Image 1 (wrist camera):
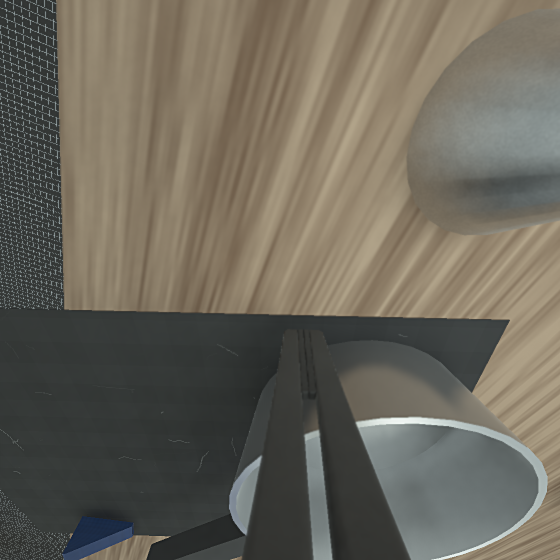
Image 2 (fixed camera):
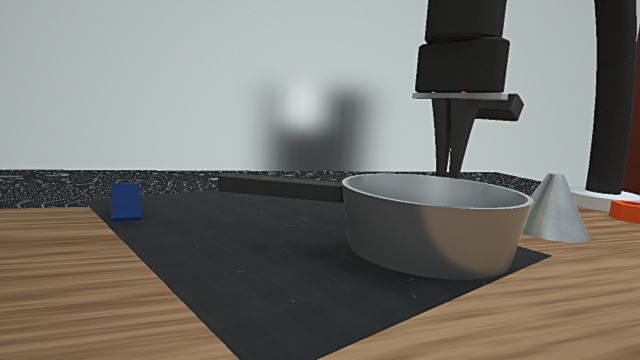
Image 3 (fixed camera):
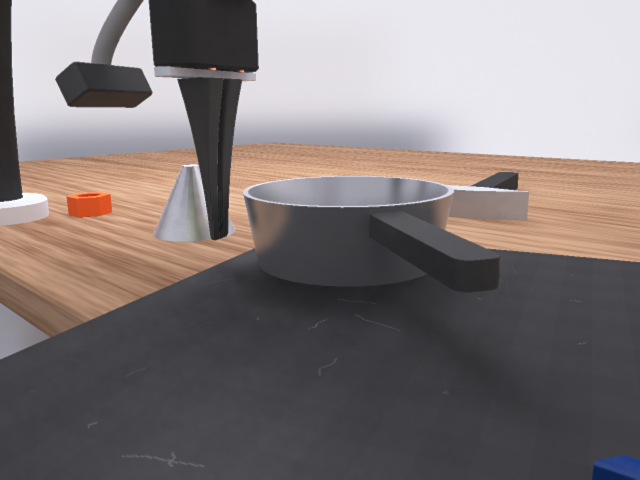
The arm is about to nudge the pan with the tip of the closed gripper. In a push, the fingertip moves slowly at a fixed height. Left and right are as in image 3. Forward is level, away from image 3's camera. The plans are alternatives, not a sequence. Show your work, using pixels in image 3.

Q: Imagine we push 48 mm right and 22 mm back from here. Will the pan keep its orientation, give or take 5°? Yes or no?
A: Center of mass: [350, 236]
Path: [219, 238] to [282, 244]
Looking along the push, its line passes 35 mm right of the center of mass.
Pushing on the right turns it counterclockwise.
Answer: No

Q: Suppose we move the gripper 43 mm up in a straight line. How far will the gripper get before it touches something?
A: Path of the gripper's tip: [219, 238] to [216, 180]
Height above the table: 18 mm to 60 mm
Nothing is in the way.
Answer: All the way

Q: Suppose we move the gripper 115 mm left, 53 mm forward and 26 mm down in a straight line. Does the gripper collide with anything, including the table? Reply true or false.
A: Path of the gripper's tip: [219, 238] to [95, 255]
Height above the table: 18 mm to -8 mm
After 88 mm, a finger hits the table at [130, 250].
Answer: true

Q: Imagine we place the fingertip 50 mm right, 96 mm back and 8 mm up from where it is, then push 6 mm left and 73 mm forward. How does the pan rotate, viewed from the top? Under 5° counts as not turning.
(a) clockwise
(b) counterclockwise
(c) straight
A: Center of mass: [350, 236]
Path: [277, 262] to [275, 234]
Looking along the push, its line passes 54 mm left of the center of mass.
Pushing on the left turns it clockwise.
Answer: a

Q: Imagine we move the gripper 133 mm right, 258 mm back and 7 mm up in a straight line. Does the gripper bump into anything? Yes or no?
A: Path of the gripper's tip: [219, 238] to [518, 408]
Height above the table: 18 mm to 24 mm
After 36 mm, a finger hits the pan at [246, 195].
Answer: Yes

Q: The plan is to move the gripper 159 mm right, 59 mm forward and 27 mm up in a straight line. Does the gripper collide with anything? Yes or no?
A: Path of the gripper's tip: [219, 238] to [421, 187]
Height above the table: 18 mm to 44 mm
After 15 mm, a finger hits the pan at [248, 187].
Answer: Yes
